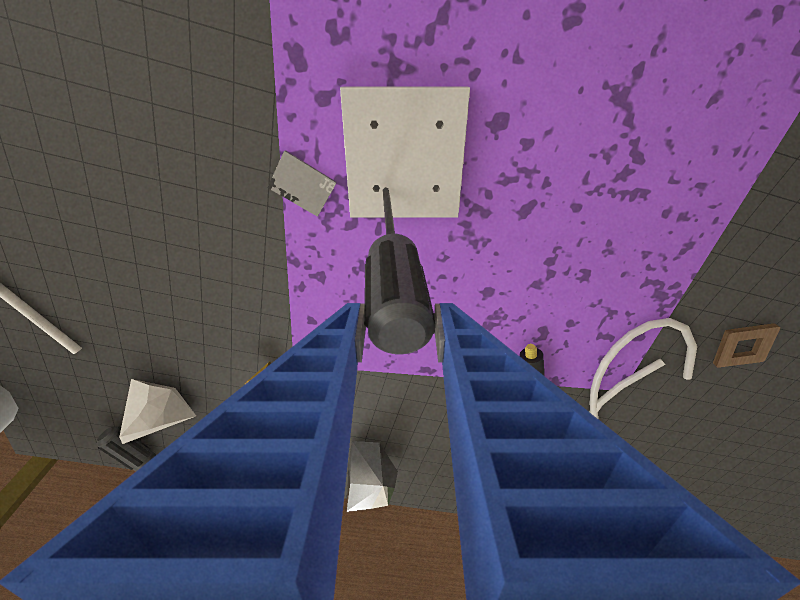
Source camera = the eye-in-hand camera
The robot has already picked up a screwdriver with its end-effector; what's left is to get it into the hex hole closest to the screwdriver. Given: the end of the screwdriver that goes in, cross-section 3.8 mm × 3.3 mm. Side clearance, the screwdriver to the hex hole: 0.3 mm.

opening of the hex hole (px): (376, 188)
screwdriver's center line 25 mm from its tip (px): (387, 207)
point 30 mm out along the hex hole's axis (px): (373, 207)
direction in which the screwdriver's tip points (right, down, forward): [-0.07, -0.57, 0.82]
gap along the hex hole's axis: 1 mm
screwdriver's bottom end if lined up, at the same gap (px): (376, 189)
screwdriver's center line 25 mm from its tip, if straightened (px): (384, 205)
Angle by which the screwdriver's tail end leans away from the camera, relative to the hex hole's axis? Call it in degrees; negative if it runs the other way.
1
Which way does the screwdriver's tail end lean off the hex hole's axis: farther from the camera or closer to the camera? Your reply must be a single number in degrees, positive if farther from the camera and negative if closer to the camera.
1
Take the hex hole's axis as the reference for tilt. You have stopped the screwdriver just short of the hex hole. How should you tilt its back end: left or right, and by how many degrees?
Left, 4°
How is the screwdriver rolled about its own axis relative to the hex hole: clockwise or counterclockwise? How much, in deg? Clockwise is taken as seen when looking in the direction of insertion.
Unclear from this view: probably between 34 degrees clockwise and 0 degrees. I'd look again from closer, or from another side.
